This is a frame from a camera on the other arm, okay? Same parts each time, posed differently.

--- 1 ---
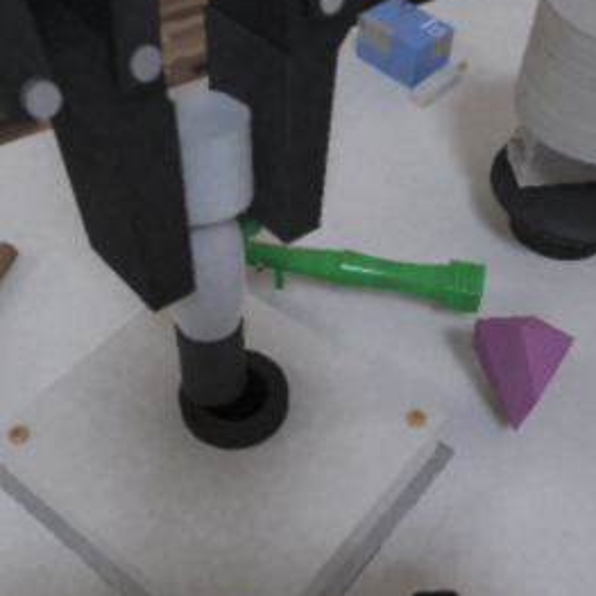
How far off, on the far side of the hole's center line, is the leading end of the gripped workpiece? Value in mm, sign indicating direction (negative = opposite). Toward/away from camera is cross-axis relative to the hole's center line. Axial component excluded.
-2.2

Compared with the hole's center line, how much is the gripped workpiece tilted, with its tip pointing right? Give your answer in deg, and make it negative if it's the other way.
-2

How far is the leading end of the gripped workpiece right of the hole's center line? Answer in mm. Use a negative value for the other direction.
-4.3

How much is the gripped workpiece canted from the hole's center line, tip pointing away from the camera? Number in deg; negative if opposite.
-11

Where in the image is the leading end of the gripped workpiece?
(214, 384)

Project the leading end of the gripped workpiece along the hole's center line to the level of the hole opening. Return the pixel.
(217, 401)

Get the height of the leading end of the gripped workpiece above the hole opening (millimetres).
7.5 mm

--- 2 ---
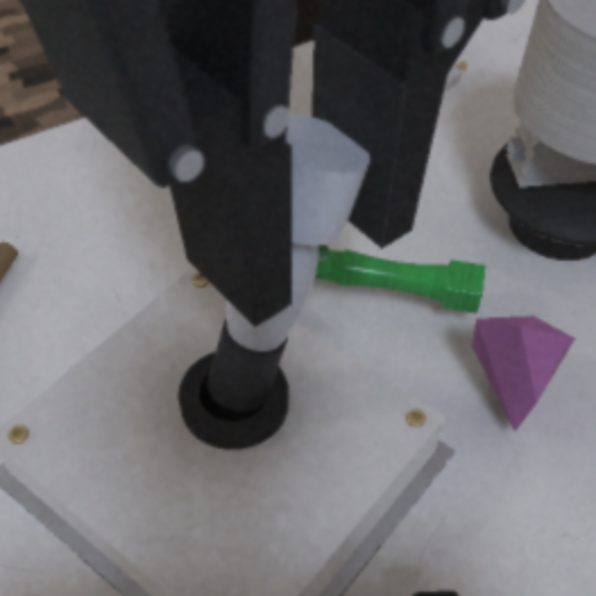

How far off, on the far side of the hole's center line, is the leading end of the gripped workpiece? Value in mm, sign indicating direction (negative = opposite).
-1.3

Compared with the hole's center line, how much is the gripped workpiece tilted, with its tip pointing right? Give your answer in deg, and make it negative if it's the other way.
-17

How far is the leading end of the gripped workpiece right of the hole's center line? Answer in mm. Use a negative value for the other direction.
0.9

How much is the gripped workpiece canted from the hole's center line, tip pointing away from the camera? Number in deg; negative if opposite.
-11

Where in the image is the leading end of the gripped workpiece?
(237, 390)

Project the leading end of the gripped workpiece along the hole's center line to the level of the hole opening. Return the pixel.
(237, 396)

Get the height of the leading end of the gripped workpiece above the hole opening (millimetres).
2.6 mm

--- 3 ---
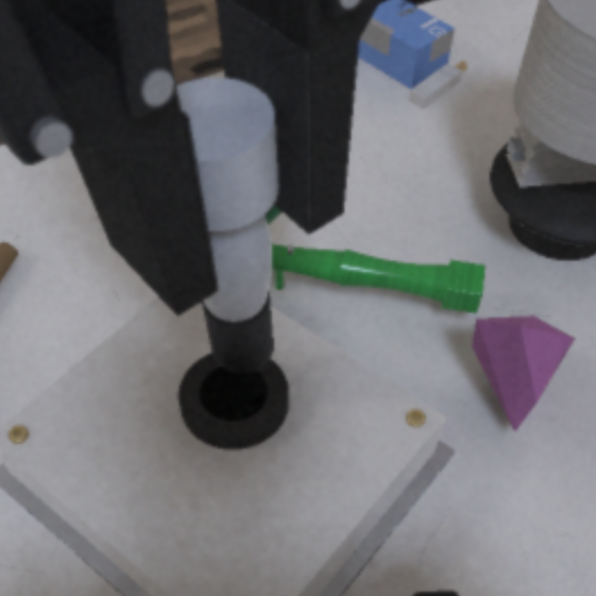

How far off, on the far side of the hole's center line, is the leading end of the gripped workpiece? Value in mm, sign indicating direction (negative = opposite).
5.5

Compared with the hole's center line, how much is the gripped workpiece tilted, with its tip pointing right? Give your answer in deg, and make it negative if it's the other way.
2

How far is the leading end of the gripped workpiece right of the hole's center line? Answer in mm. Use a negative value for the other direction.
3.3

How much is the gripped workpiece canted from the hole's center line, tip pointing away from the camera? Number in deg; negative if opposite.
1

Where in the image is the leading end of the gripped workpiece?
(243, 348)

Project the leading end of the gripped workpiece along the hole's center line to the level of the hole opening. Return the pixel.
(245, 372)

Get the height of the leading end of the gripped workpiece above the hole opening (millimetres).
10.1 mm

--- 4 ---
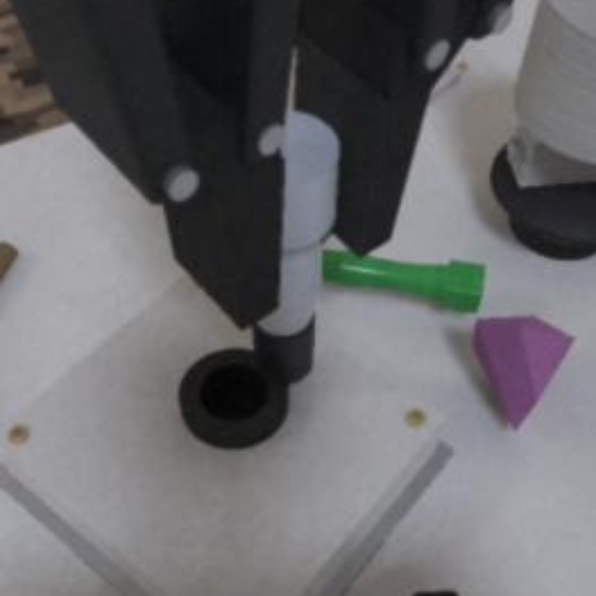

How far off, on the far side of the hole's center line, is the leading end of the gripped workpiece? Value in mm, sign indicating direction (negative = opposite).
8.1

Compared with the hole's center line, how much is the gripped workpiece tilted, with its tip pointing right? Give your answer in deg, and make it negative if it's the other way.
0

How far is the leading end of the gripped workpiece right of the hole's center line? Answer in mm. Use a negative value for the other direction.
13.1

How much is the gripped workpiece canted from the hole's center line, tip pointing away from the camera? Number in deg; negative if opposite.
0

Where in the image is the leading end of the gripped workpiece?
(284, 362)

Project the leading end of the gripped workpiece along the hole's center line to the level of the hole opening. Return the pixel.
(284, 362)

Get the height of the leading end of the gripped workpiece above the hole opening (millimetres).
0.2 mm

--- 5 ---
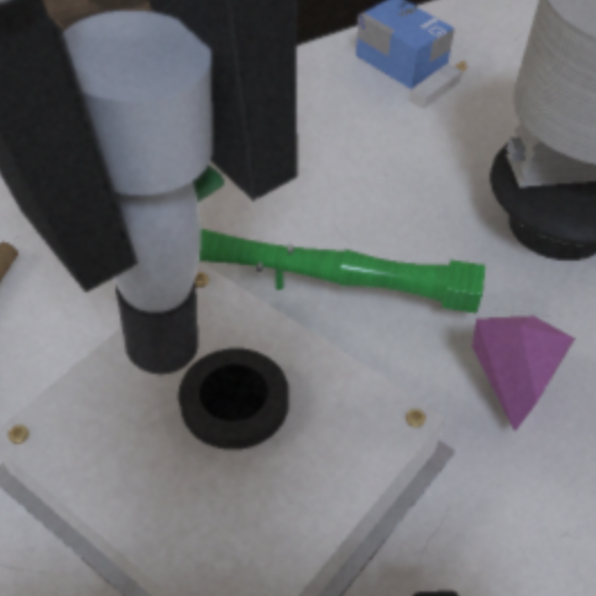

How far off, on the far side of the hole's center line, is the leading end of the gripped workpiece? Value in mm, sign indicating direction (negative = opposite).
-5.4

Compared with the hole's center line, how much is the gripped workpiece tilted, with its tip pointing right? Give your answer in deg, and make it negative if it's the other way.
-5

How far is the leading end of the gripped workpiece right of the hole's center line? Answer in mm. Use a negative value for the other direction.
-14.2

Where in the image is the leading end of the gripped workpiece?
(162, 346)

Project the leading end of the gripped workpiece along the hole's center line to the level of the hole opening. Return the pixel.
(179, 419)

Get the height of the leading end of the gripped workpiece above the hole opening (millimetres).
29.1 mm

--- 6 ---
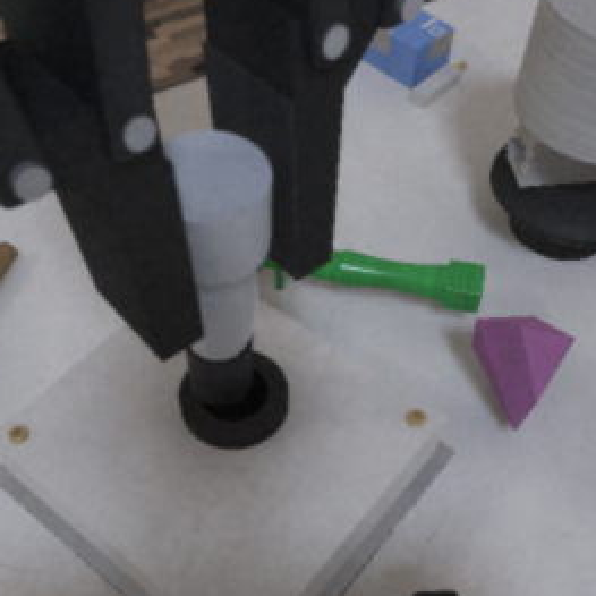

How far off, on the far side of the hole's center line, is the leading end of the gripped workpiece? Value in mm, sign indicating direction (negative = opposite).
-0.1

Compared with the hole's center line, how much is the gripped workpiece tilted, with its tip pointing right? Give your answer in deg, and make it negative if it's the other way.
-2

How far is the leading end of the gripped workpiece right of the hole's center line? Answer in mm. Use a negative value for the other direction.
-2.6

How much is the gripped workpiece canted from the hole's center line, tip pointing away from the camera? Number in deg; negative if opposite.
4

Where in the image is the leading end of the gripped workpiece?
(221, 380)

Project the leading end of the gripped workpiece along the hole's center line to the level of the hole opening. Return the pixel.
(223, 393)

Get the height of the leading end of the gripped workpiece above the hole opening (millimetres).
5.8 mm

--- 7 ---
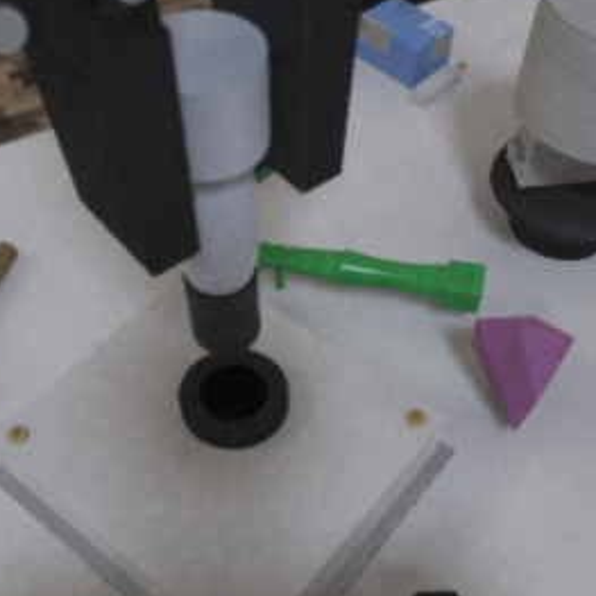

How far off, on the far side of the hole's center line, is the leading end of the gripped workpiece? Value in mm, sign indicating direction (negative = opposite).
0.0

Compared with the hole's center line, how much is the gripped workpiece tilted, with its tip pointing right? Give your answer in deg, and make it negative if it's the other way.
0

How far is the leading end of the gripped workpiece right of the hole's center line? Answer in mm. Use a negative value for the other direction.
0.0

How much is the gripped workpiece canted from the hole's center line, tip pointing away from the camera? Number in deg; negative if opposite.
0

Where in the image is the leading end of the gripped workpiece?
(226, 329)

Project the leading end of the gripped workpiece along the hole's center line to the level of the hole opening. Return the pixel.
(233, 392)

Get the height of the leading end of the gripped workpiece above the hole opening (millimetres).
24.6 mm

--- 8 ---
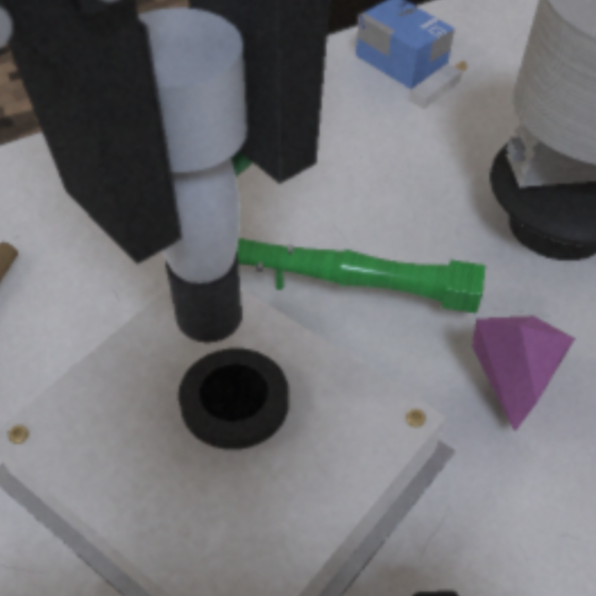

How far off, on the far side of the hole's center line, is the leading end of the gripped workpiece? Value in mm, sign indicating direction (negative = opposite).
6.3

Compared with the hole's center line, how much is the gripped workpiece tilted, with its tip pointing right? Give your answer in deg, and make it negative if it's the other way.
0

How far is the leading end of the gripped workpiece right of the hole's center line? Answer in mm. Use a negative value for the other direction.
-3.5

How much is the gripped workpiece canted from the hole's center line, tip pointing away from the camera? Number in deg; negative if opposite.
0

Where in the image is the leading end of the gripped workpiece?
(209, 318)

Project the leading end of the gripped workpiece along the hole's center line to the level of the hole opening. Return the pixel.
(217, 373)

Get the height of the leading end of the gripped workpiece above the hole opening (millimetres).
21.7 mm
